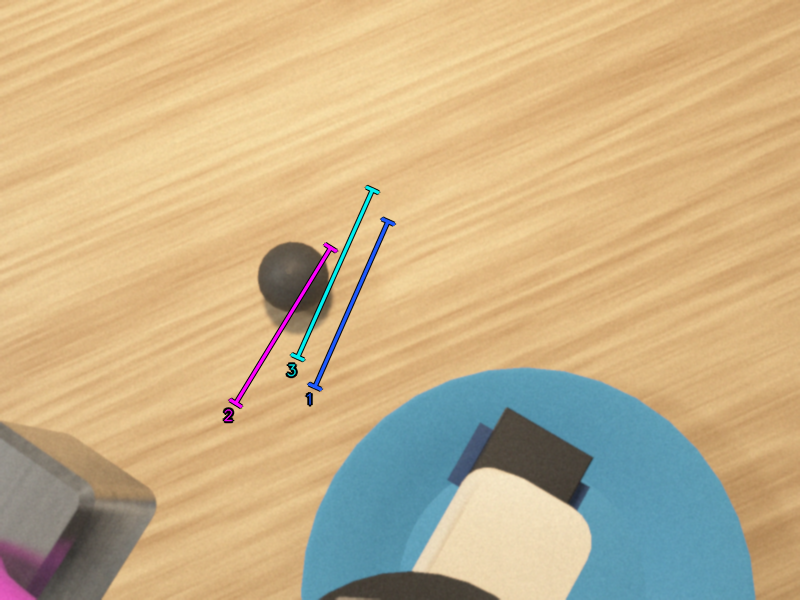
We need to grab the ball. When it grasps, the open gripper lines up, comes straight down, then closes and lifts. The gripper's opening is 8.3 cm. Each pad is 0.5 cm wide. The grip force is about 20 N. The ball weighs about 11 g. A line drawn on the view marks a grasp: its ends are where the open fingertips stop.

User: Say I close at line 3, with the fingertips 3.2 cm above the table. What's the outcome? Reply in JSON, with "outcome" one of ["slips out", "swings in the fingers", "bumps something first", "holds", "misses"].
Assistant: {"outcome": "misses"}
